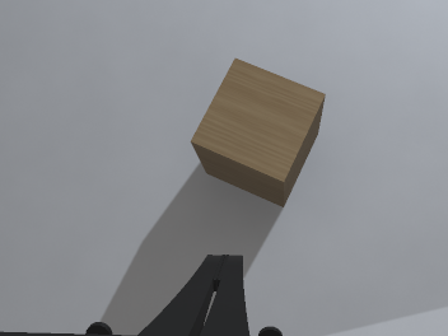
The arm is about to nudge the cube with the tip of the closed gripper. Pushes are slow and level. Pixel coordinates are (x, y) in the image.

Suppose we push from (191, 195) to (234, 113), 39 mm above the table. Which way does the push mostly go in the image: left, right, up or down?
up

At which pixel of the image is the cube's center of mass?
(260, 137)

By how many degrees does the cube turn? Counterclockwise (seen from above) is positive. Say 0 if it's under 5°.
-22
